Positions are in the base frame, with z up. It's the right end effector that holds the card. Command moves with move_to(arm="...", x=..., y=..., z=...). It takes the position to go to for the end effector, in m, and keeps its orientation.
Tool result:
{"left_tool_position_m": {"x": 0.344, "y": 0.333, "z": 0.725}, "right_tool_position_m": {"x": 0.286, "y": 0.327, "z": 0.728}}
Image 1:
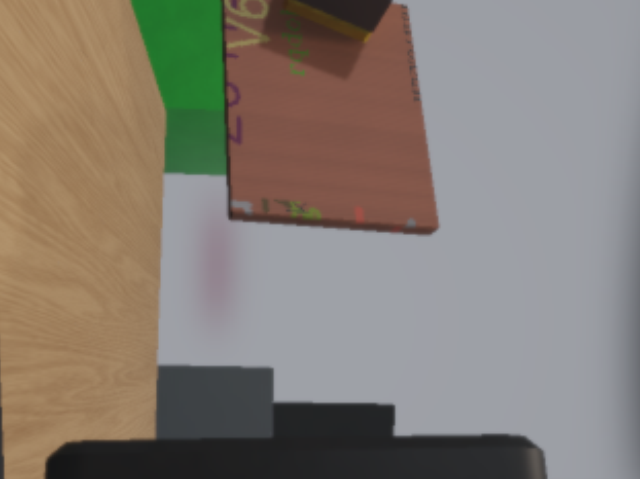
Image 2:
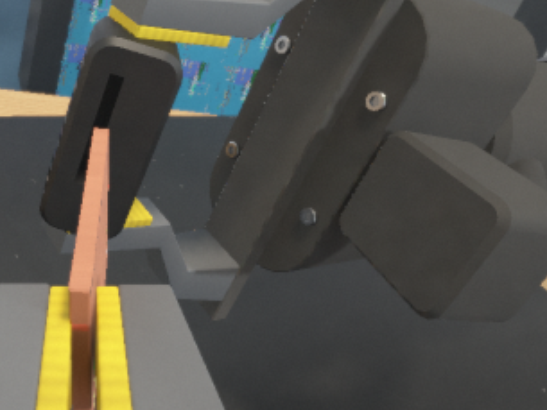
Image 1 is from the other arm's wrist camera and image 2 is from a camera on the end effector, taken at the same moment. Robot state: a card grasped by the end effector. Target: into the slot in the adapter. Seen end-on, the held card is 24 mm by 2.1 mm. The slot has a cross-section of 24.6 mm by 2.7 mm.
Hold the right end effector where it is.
move_to(arm="right", x=0.286, y=0.327, z=0.728)
